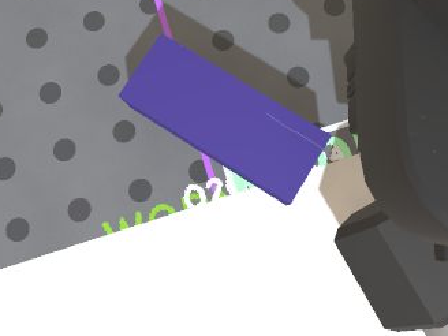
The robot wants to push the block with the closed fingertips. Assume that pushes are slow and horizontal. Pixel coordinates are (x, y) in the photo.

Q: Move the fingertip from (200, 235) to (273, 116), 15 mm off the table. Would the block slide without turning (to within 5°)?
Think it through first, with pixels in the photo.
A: In the photo, it goes mostly up.
The center of mass is at (225, 121).
The push's line passes right of the center of mass.
Pushing up, right of the center of mass, turns it counterclockwise.
Answer: No.
